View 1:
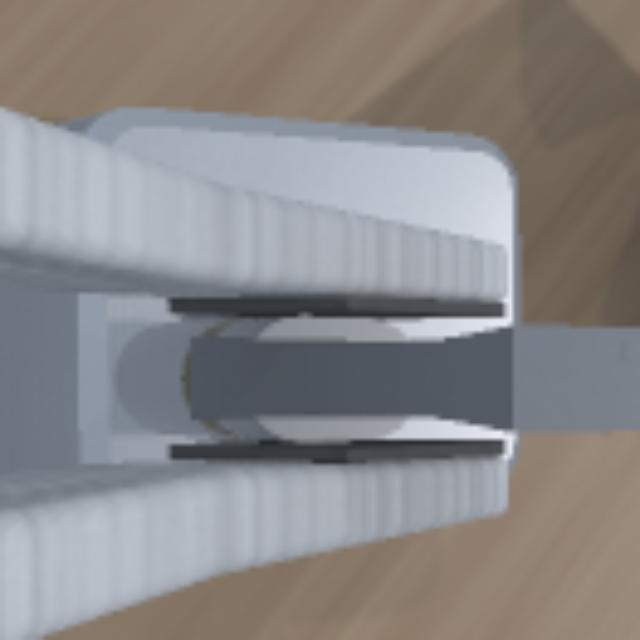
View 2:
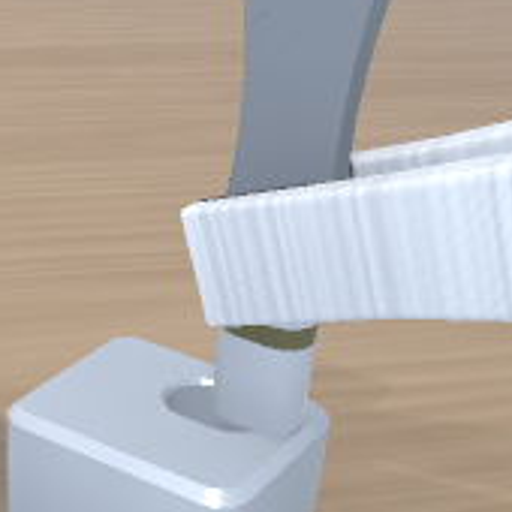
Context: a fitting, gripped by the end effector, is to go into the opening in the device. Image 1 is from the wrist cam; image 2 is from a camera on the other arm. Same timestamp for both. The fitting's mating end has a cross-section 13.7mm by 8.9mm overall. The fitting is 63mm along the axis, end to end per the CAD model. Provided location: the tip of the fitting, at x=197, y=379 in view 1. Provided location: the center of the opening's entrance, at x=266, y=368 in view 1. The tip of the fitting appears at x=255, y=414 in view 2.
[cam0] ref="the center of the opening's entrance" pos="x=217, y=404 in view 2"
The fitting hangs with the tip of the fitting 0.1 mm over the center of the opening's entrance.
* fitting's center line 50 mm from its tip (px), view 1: x=531, y=379
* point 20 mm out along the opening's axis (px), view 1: x=383, y=367
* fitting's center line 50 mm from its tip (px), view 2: x=306, y=55
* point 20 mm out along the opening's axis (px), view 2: x=232, y=277
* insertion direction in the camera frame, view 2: [-0.03, 0.81, 0.58]
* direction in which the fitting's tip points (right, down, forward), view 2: [-0.03, 0.81, 0.58]
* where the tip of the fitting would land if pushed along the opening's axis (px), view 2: x=255, y=415
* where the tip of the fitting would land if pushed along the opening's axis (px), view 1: x=197, y=379

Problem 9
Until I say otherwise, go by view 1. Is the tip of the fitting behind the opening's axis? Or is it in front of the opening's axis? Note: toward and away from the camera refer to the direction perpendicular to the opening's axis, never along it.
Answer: in front

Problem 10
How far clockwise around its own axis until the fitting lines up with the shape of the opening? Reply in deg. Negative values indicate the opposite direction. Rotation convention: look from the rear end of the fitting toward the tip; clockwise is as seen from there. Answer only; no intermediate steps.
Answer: -1
